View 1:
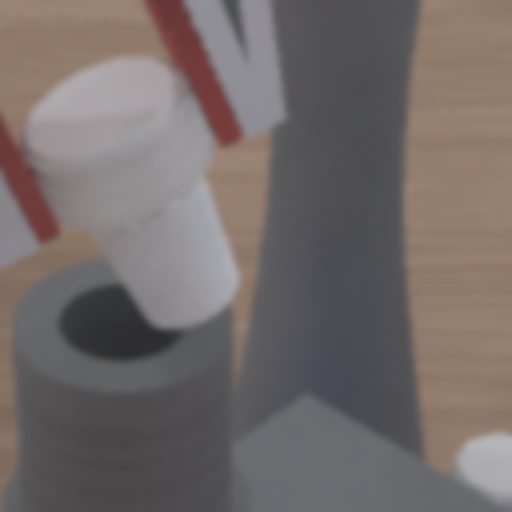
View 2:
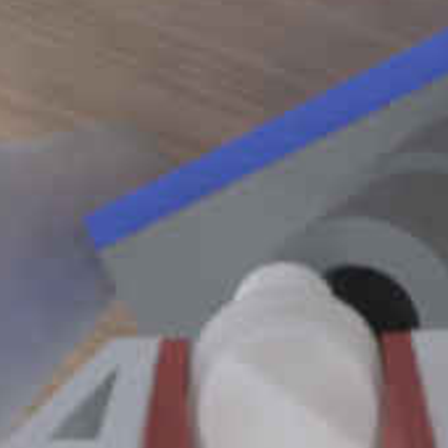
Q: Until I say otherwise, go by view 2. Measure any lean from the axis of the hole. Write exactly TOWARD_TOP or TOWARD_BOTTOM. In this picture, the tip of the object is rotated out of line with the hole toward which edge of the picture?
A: TOWARD_TOP
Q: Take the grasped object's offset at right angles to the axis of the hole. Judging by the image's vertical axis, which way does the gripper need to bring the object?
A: Down
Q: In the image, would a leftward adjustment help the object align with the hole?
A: No
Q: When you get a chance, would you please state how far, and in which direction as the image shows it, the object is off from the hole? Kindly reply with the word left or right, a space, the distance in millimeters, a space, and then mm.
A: left 6 mm
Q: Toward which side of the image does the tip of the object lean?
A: Left
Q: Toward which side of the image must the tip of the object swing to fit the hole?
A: Right
